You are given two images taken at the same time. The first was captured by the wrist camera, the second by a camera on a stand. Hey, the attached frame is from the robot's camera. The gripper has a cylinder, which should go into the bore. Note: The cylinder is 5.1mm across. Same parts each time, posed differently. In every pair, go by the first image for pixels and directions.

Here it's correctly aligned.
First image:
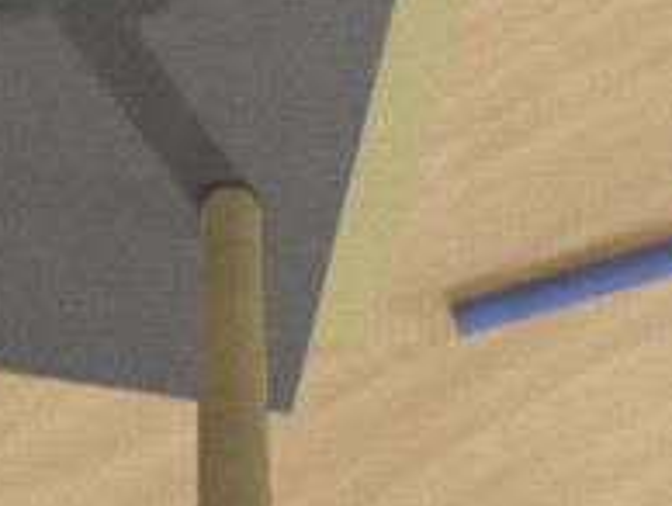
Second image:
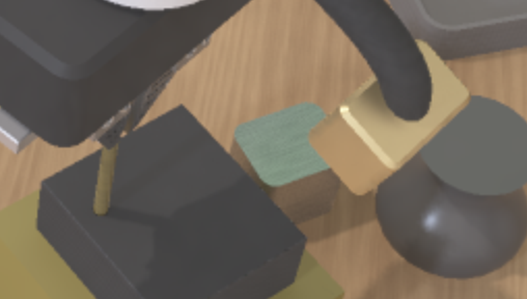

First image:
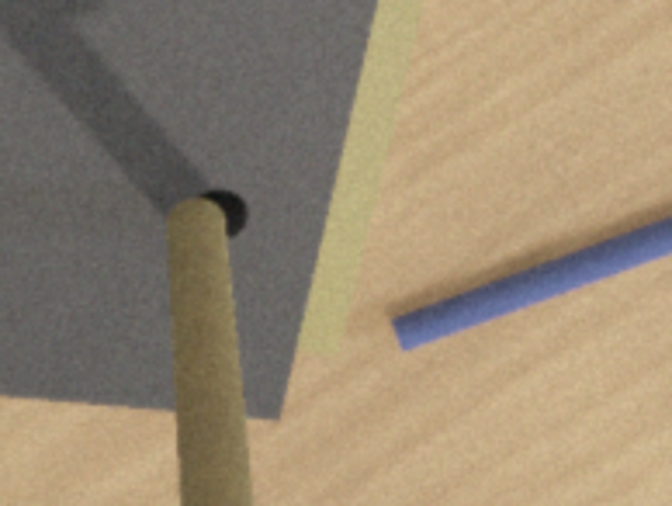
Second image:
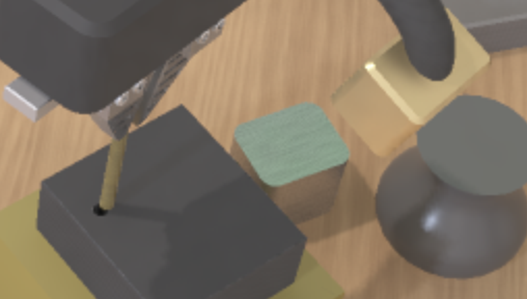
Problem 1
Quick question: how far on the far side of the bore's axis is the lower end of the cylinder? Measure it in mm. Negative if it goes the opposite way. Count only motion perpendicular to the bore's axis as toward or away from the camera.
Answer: -1.0
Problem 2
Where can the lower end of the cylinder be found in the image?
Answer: x=195, y=223
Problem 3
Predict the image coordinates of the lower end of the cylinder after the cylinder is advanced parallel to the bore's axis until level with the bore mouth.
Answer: x=193, y=210

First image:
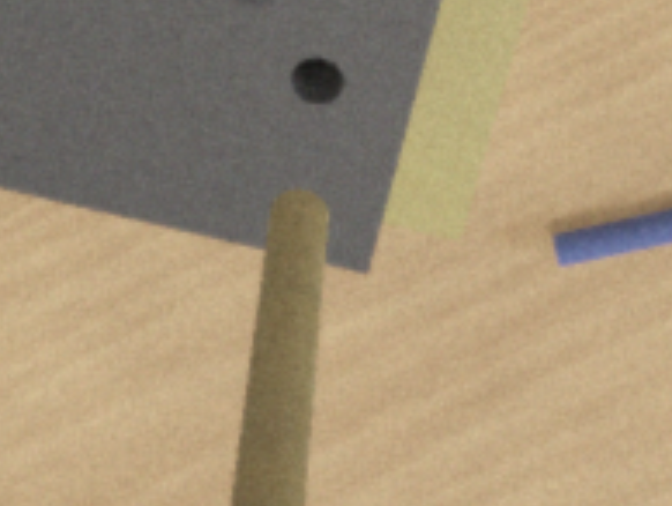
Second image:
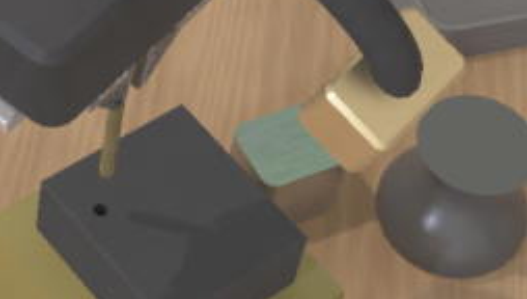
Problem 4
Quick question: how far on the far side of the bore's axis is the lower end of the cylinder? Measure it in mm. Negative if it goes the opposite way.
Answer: 0.0
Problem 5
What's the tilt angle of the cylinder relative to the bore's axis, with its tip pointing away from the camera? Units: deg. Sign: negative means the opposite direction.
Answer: 0
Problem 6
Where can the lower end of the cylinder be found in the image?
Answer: x=299, y=214
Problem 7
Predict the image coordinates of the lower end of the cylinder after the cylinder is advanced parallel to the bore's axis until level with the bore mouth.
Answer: x=317, y=80

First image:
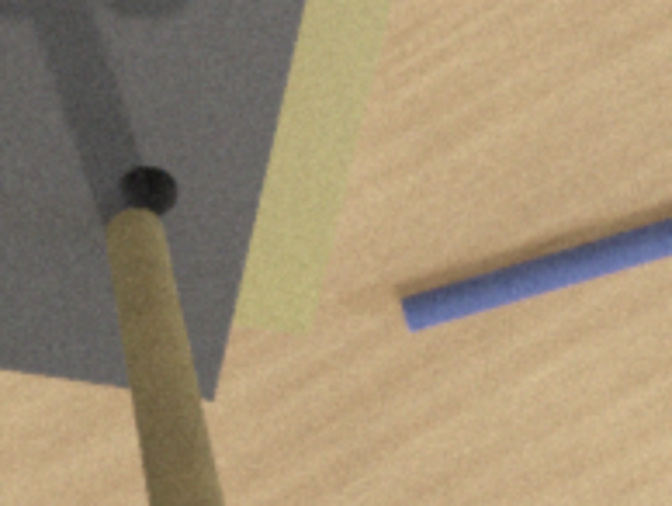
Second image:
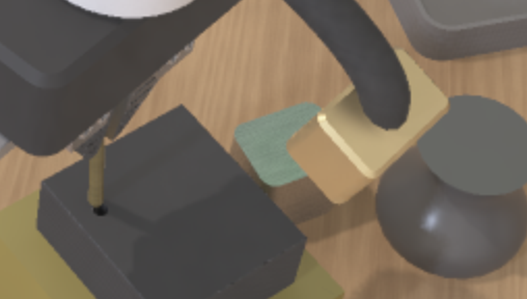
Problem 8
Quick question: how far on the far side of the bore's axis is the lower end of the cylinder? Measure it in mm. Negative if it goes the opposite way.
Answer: 3.5
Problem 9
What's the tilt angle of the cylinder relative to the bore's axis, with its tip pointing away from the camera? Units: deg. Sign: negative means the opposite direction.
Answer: 3
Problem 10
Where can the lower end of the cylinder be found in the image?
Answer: x=134, y=234
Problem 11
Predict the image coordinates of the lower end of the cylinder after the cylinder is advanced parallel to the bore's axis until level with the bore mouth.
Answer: x=135, y=225

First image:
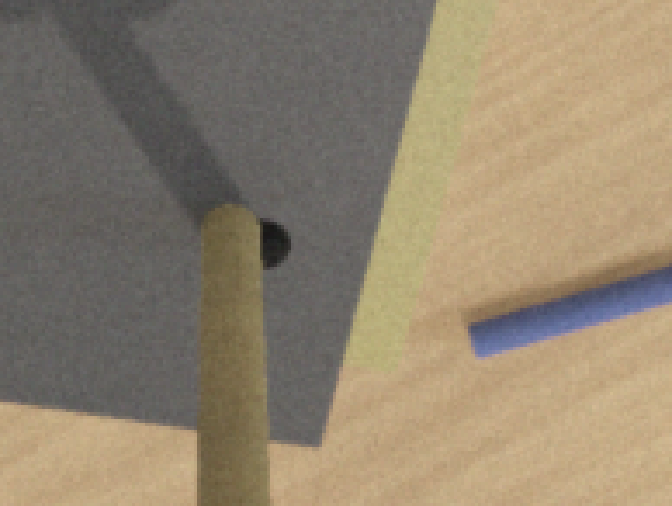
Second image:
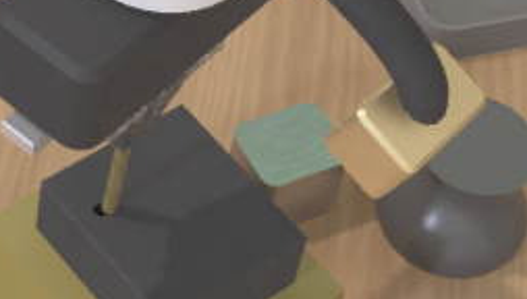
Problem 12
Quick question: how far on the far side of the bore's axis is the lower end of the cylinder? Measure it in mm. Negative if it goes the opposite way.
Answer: -1.8
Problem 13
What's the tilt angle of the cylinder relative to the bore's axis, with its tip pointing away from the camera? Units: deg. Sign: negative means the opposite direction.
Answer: 3
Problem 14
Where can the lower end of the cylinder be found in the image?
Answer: x=230, y=230
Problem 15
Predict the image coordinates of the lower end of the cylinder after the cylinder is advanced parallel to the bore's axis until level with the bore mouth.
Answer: x=230, y=228
